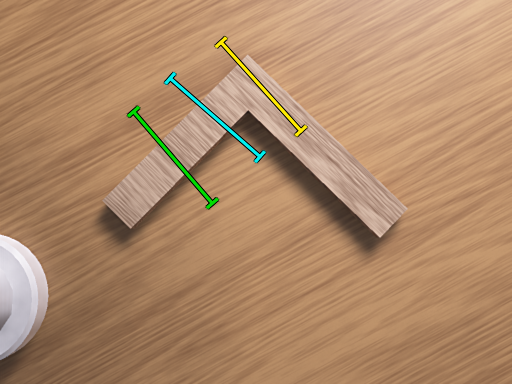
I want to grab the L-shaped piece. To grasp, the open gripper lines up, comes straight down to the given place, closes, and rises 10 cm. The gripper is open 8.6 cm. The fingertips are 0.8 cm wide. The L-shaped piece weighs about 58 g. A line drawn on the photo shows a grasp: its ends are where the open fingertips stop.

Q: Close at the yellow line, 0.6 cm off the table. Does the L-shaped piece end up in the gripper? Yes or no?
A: No
